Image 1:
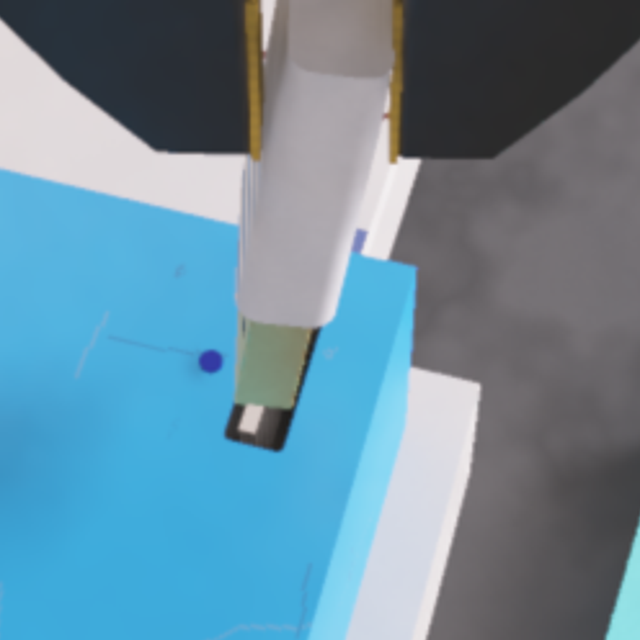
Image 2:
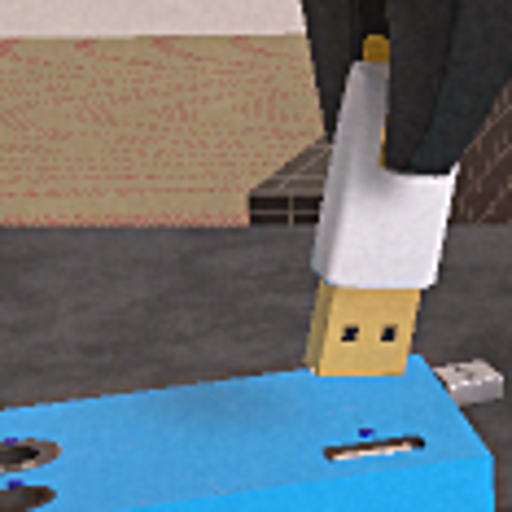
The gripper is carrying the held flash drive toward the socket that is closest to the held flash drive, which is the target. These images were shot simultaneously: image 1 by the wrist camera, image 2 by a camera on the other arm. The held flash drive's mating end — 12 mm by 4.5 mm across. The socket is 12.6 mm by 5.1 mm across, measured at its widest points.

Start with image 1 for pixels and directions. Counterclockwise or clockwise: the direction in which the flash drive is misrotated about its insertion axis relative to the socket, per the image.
counterclockwise
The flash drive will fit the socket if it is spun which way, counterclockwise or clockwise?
clockwise
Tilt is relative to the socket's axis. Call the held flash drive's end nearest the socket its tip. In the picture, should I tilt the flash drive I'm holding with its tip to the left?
No
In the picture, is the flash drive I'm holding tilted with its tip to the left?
Yes
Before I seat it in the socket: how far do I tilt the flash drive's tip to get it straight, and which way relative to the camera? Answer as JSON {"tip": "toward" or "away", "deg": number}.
{"tip": "away", "deg": 10}
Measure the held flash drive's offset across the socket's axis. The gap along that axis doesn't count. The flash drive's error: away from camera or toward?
Toward the camera.
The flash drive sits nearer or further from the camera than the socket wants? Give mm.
Nearer, 1.9 mm.
